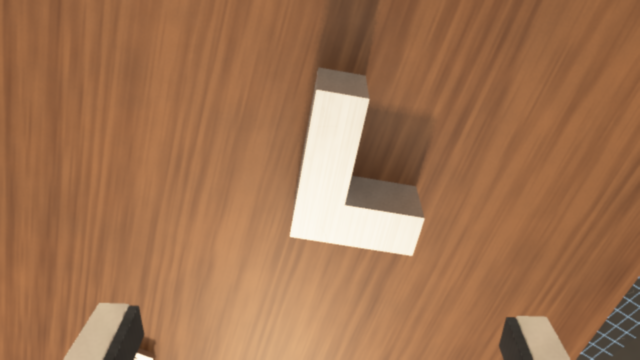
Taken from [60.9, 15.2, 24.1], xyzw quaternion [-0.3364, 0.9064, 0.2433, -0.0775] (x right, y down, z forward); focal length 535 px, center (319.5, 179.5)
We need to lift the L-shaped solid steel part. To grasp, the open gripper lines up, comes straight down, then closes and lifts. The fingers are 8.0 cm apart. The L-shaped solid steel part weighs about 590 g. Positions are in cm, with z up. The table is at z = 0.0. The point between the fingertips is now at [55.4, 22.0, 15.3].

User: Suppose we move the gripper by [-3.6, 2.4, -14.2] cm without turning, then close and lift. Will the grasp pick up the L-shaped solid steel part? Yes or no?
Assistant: Yes

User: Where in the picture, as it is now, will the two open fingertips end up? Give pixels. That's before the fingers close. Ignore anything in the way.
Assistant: [270, 174] and [433, 178]

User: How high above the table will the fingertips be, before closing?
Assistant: 1.1 cm
